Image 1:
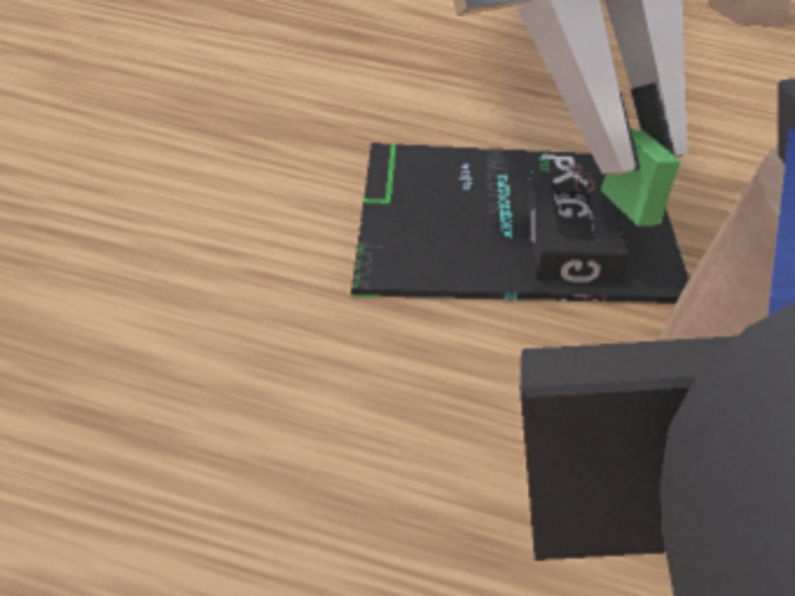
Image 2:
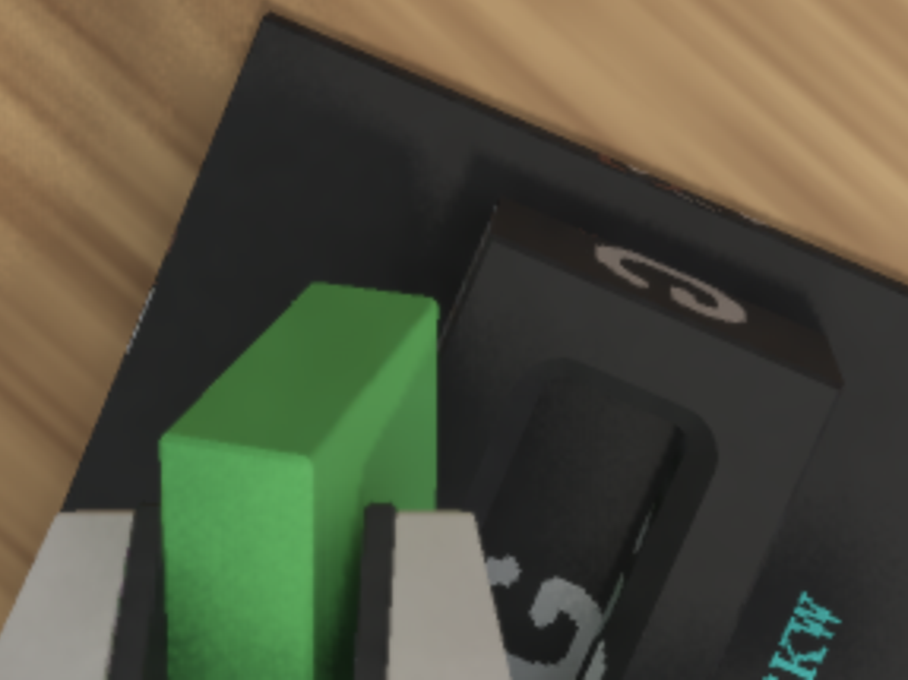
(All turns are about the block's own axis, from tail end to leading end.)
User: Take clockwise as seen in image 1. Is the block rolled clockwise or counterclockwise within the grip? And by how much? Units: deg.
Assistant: clockwise, 1 deg
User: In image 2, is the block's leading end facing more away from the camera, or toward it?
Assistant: away
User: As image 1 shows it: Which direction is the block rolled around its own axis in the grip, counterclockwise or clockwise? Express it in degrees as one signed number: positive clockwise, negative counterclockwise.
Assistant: 1
